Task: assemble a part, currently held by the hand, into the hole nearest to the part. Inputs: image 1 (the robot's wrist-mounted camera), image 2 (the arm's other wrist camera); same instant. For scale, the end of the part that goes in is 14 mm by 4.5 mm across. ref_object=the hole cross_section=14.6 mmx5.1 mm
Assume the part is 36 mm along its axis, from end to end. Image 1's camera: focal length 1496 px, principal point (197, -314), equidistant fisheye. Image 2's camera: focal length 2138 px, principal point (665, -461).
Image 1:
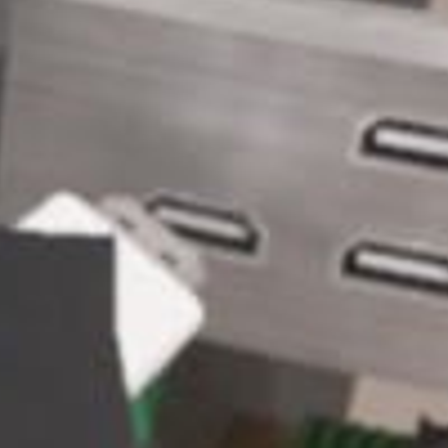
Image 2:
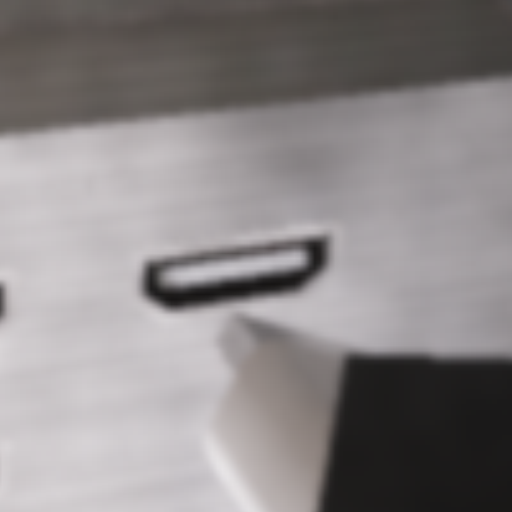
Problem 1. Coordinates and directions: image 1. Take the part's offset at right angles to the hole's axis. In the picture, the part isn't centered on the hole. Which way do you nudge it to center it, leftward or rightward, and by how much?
Rightward, 2.0 mm

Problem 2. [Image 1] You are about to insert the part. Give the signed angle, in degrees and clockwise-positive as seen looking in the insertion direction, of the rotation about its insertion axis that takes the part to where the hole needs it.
-27.8°

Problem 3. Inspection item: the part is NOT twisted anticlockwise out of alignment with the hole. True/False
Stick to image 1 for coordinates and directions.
True

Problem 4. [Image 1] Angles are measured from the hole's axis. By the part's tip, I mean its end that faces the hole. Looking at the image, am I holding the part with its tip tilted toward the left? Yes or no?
No

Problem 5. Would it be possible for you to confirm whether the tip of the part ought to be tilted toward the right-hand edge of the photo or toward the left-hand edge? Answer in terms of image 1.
It ought to be tilted toward the left-hand edge.

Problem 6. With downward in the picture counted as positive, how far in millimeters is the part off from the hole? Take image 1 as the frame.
-1.3 mm

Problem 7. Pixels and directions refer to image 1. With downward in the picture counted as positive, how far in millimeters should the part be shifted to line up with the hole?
+1.3 mm

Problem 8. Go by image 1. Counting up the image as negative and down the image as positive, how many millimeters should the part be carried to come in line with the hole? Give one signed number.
+1.3 mm

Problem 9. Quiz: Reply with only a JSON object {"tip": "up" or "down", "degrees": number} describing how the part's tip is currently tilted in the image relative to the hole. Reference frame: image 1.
{"tip": "up", "degrees": 7.5}

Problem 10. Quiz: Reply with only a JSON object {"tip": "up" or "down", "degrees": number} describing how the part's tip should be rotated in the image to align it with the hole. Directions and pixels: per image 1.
{"tip": "down", "degrees": 7.5}

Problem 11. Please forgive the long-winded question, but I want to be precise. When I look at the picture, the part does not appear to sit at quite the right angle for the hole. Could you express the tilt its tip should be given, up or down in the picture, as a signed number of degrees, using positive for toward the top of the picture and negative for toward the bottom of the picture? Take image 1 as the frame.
-7.5°
